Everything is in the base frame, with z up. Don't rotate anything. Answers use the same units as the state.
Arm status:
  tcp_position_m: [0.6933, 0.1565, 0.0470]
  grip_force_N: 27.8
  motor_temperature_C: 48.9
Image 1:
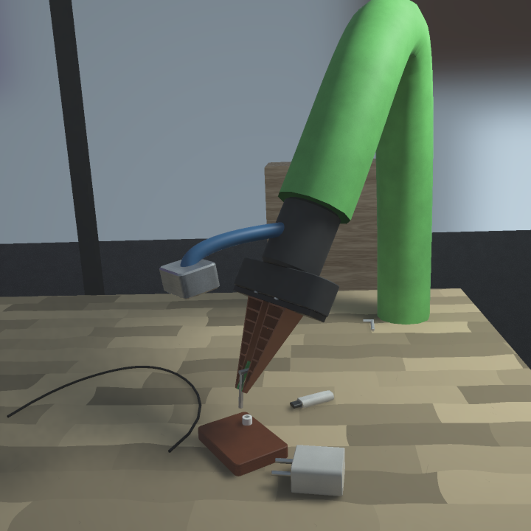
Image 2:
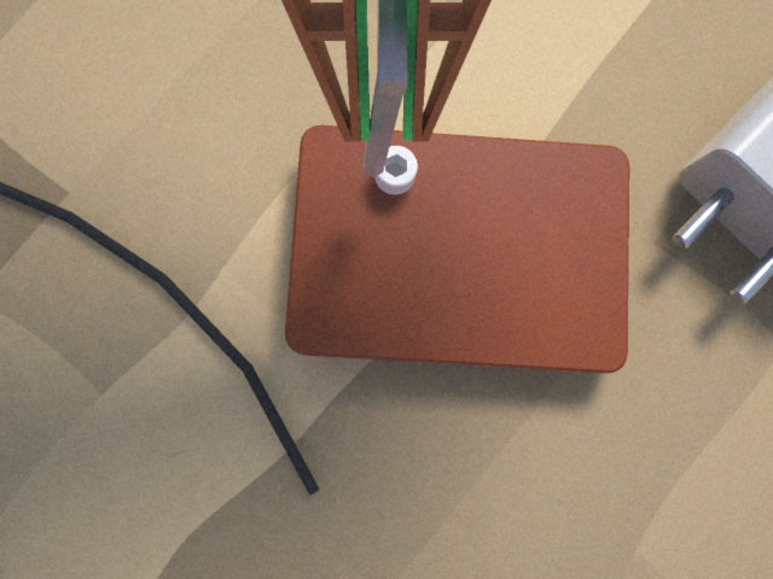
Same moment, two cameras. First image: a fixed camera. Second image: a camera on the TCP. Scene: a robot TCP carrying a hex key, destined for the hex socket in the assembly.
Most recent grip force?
27.8 N

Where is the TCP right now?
[0.6933, 0.1565, 0.0470]

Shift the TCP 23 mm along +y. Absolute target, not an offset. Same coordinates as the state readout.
[0.6933, 0.1795, 0.0470]
